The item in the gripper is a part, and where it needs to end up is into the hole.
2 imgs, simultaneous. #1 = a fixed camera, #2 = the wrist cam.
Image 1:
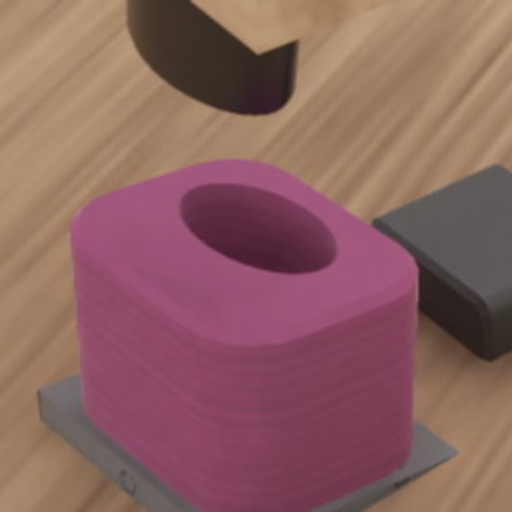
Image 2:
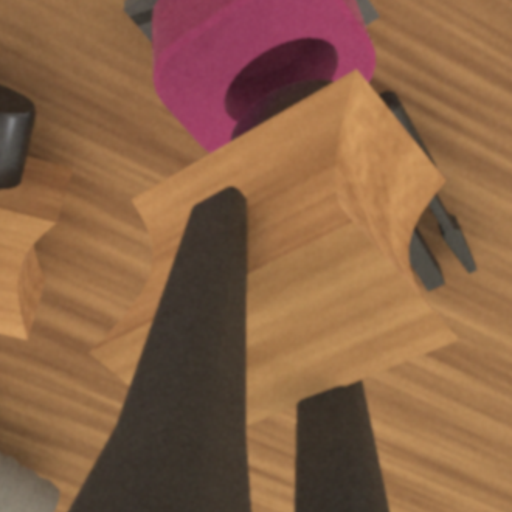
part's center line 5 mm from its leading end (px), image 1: (212, 23)
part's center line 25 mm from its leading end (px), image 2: (282, 214)
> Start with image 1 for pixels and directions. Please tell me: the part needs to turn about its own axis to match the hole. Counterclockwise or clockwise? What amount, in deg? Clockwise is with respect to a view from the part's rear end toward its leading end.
3.3° clockwise
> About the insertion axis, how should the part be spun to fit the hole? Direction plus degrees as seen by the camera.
CW 3.3°
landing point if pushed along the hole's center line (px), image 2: (278, 59)
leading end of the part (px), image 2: (291, 120)
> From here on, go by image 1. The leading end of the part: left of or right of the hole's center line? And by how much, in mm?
5.1 mm left
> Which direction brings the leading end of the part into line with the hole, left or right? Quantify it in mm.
5.1 mm right
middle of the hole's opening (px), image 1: (257, 227)
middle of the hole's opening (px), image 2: (280, 82)
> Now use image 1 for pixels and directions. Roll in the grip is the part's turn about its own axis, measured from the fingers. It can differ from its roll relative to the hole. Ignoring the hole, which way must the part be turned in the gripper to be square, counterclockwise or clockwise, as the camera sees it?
It must be turned clockwise in the gripper.
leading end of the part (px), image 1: (210, 59)
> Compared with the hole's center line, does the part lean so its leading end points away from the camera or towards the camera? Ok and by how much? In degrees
10.0° away
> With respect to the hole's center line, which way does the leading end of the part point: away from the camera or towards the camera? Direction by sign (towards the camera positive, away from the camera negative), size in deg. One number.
-10.0
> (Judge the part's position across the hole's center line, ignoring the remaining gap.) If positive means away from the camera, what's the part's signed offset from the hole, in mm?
-0.6 mm
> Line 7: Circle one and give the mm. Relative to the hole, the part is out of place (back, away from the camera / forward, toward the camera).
Forward, toward the camera, 0.6 mm
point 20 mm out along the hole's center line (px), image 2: (292, 137)
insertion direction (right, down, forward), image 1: [-0.07, 0.81, 0.59]
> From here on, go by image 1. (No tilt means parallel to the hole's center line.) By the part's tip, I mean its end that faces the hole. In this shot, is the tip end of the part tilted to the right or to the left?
It's tilted to the left.
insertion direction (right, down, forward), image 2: [-0.09, -0.62, 0.78]
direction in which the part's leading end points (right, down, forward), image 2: [0.08, -0.67, 0.73]
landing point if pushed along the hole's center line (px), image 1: (215, 229)
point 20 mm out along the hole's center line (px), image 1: (254, 76)
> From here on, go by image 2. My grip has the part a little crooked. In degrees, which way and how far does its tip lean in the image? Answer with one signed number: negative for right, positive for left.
-10.6°
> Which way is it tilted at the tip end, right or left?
right
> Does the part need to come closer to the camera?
No.
